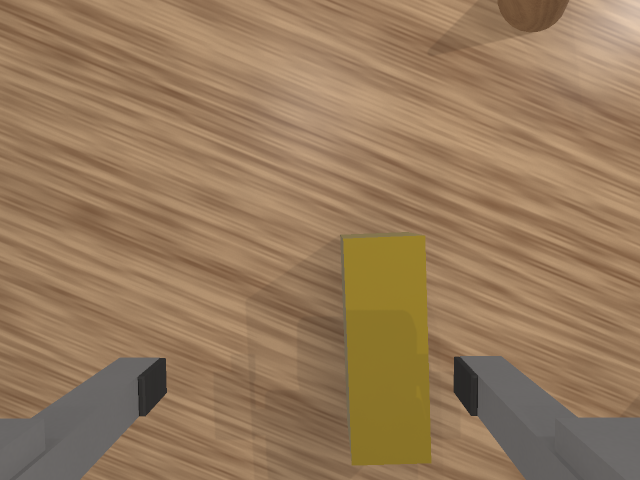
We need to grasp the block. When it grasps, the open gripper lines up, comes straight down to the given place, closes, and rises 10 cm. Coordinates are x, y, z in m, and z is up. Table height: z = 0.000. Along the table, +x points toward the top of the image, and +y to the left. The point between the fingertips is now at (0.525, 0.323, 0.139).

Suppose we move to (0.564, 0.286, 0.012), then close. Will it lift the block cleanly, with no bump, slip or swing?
Yes.
